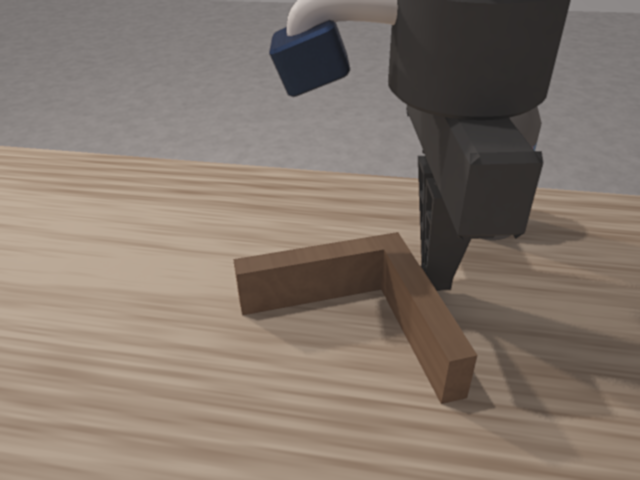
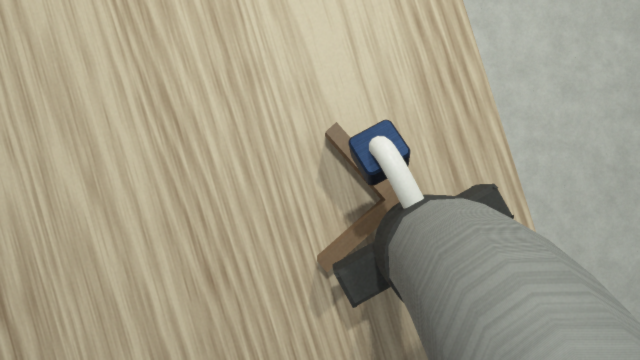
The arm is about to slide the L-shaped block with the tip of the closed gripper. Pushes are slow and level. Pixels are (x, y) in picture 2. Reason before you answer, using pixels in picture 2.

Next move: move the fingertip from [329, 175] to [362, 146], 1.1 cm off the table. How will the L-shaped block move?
Center of mass: [359, 198]
Looking along the push, its line passes 3.8 cm left of the center of mass.
Pushing on the left turns it clockwise.
Answer: It slides, and turns clockwise by about 20° (seen from above).
